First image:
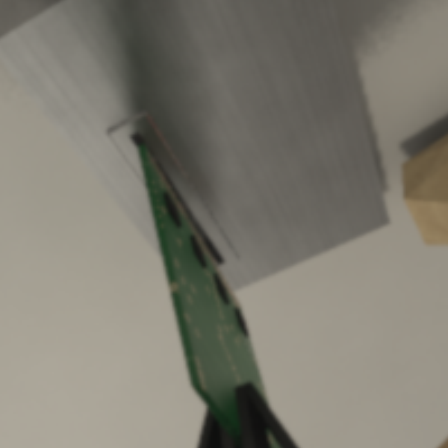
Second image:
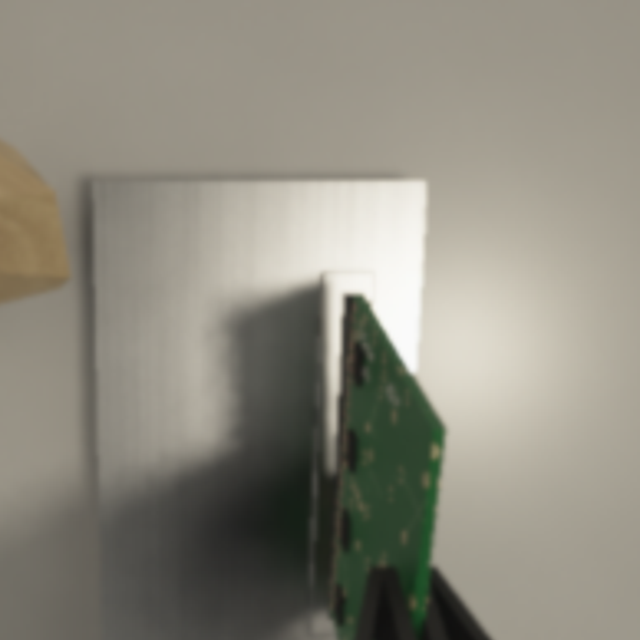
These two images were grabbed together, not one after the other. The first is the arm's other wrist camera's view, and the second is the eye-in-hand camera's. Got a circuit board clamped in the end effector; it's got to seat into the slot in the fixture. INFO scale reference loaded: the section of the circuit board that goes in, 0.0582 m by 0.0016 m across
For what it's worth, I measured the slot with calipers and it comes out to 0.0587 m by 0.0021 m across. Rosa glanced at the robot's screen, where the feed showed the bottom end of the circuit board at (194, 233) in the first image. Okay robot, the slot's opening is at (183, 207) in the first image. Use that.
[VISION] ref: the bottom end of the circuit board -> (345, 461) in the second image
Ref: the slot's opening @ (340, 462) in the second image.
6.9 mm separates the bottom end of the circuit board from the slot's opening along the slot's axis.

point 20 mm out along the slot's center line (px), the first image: (206, 277)
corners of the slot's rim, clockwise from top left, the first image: (129, 137), (138, 132), (225, 261), (218, 265)
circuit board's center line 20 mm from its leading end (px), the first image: (211, 297)
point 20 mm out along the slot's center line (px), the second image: (357, 487)
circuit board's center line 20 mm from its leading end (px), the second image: (363, 510)
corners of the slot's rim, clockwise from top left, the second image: (341, 294), (354, 294), (339, 618), (327, 618)
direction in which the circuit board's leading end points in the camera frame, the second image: [-0.01, -0.48, 0.88]
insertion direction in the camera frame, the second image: [-0.01, -0.30, 0.95]
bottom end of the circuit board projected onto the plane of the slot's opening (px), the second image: (339, 454)
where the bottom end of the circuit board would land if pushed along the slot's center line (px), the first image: (186, 210)
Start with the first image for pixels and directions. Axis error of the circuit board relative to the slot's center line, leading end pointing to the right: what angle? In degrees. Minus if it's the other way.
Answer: 2.2
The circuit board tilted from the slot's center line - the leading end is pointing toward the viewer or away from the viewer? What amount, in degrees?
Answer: 10.7° away
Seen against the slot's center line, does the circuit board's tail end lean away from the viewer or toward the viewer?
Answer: toward
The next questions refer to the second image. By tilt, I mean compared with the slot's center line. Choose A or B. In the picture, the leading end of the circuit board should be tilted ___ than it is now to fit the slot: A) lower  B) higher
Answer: A
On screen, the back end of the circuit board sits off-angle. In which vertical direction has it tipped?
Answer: Down
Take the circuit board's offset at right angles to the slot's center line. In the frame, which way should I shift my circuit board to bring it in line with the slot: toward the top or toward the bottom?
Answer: bottom
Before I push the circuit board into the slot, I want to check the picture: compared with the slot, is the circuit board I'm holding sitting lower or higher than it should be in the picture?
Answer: higher
